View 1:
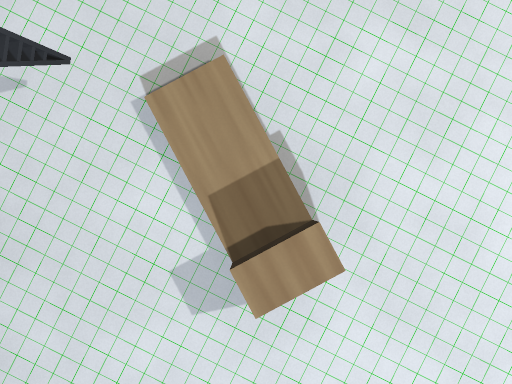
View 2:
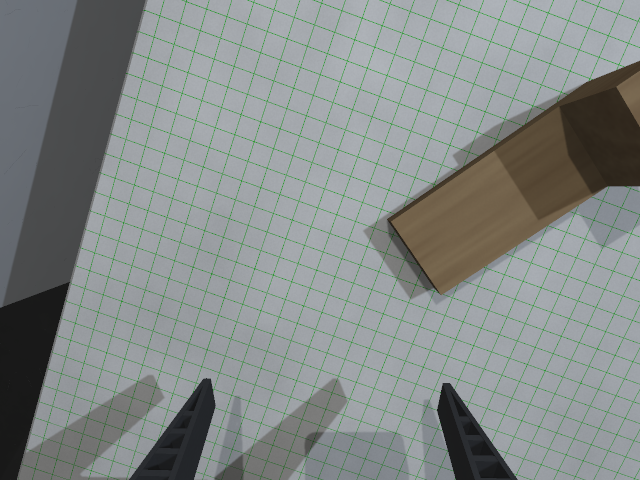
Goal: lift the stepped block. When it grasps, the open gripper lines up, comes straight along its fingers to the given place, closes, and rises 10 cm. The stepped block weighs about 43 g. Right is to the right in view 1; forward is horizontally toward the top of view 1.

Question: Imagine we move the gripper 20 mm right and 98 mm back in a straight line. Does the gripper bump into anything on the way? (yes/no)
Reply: no
